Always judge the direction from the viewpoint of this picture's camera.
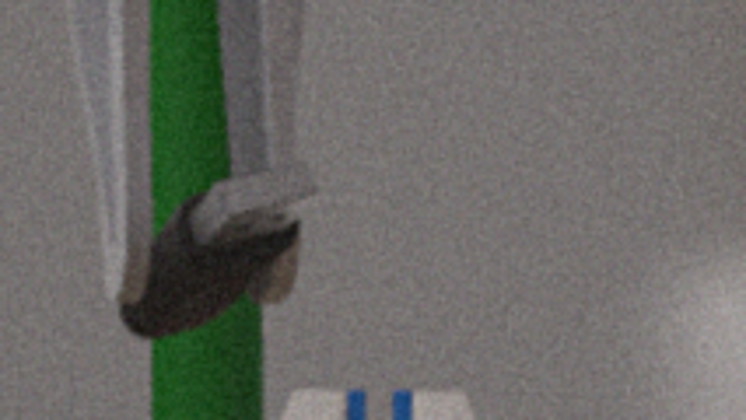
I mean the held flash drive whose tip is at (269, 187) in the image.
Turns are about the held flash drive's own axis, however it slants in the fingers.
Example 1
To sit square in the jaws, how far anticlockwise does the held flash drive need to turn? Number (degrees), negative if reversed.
-18
